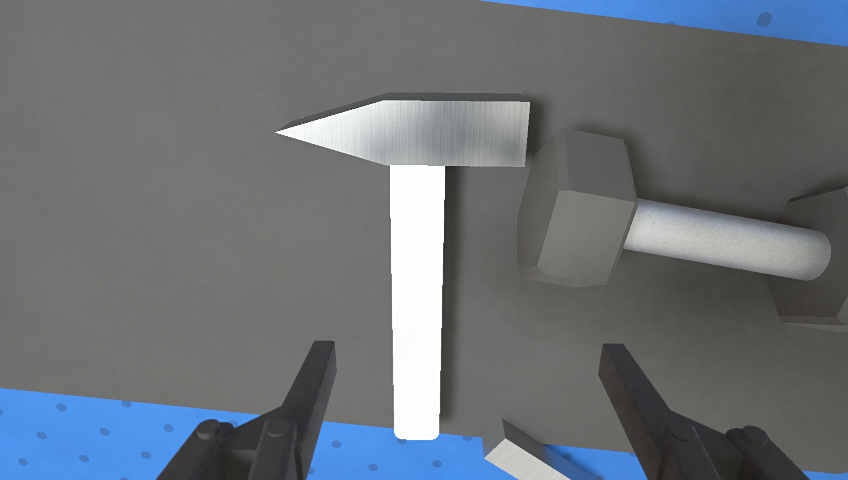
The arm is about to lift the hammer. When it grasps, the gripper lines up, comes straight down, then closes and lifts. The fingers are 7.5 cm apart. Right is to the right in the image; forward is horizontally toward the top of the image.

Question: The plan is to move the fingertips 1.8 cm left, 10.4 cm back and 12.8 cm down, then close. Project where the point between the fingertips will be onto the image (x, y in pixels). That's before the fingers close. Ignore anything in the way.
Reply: (417, 377)

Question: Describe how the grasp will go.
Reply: It swings in the fingers, since they grip too far from its center of mass.

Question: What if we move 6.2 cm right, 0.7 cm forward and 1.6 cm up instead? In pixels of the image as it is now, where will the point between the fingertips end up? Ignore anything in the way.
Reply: (719, 375)
